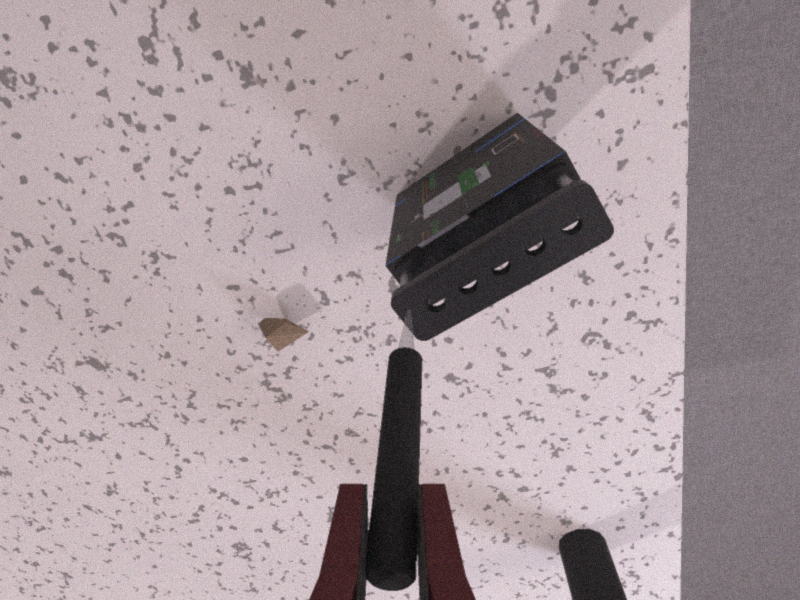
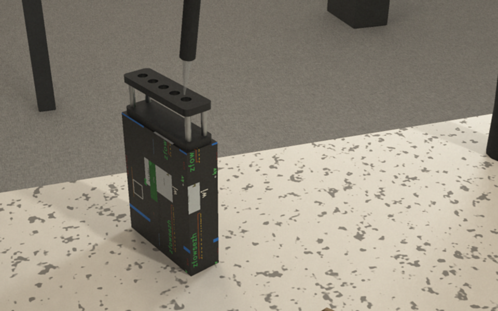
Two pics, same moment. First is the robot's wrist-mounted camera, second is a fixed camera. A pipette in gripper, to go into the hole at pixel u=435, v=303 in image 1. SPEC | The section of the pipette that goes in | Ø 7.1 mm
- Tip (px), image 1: (409, 310)
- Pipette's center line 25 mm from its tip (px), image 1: (406, 350)
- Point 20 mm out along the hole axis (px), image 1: (437, 327)
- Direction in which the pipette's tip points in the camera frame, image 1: [0.07, -0.56, 0.82]
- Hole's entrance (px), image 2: (186, 99)
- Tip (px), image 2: (184, 94)
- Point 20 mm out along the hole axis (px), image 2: (185, 75)
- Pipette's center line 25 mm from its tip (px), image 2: (186, 64)
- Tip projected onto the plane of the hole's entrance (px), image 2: (184, 105)
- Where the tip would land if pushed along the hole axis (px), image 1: (409, 300)
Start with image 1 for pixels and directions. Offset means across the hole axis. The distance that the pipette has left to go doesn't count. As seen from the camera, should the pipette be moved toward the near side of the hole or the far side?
far
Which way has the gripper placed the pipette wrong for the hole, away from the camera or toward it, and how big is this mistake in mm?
Toward the camera, 1.5 mm.
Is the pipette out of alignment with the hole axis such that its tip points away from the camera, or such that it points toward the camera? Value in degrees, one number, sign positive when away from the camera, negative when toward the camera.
-6
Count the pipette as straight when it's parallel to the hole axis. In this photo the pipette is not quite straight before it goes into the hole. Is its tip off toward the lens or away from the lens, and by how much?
Toward the lens, 6°
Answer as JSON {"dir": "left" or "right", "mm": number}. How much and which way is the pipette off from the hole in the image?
{"dir": "left", "mm": 11.2}
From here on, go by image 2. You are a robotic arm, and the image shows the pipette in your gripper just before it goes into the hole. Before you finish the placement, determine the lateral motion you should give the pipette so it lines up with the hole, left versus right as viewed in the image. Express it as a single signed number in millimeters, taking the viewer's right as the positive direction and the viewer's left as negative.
+1.2 mm
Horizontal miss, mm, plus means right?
-1.2 mm
